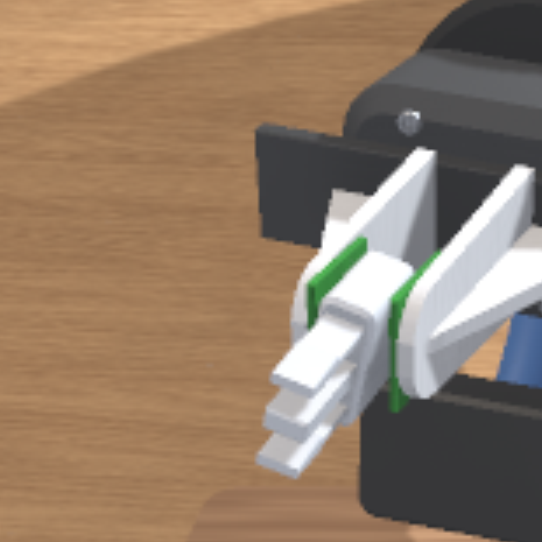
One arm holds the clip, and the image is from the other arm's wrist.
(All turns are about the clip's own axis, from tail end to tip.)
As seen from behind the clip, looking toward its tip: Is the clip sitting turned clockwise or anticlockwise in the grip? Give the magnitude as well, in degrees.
Anticlockwise, 13.1 deg
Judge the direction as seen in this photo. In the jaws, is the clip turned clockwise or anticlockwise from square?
Clockwise
